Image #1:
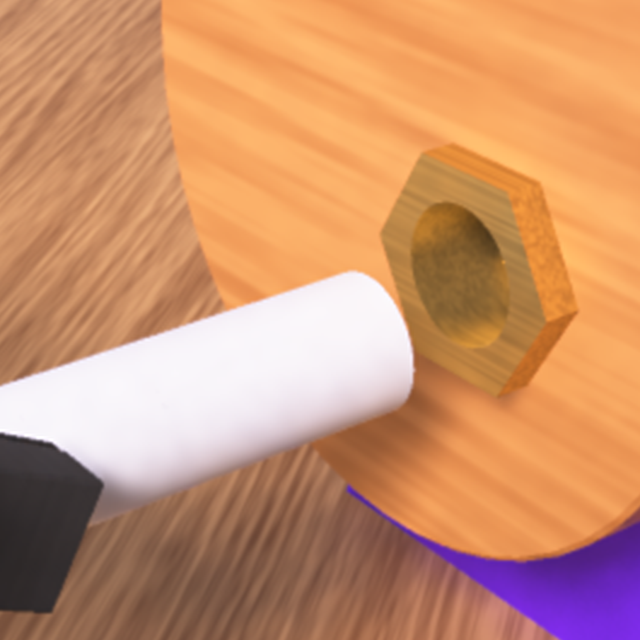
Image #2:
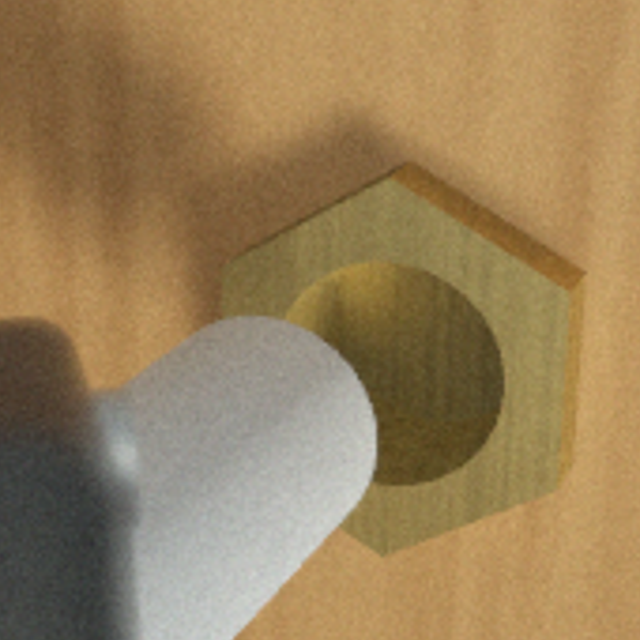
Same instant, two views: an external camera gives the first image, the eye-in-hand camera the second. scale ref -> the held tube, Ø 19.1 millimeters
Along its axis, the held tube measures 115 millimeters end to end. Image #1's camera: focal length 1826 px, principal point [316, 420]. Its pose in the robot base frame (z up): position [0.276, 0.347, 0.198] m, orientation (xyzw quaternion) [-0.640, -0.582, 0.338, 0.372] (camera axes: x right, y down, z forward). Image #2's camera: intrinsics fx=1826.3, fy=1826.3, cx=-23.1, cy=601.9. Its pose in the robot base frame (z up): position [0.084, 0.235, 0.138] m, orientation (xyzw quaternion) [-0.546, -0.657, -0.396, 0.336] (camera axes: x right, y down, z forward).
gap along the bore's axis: 15.0 mm
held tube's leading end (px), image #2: [261, 430]
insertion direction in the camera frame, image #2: [0.48, -0.43, 0.76]
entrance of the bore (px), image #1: [458, 275]
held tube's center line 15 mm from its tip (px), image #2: [184, 499]
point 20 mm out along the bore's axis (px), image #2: [305, 464]
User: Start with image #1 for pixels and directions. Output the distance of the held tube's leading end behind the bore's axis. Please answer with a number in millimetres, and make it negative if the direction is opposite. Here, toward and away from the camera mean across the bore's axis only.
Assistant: 3.1
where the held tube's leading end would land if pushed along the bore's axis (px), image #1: [456, 311]
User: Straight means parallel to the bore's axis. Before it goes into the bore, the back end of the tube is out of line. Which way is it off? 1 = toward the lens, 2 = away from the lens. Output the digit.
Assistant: 2
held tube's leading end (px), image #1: [368, 342]
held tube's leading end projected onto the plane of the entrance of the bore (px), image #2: [324, 368]
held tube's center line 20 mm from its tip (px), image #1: [240, 387]
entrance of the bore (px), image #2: [385, 376]
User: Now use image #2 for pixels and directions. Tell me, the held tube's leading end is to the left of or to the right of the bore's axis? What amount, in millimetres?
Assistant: 5.5 mm left
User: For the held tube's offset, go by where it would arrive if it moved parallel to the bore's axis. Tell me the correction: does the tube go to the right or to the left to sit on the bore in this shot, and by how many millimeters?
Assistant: To the right, 5.5 millimeters
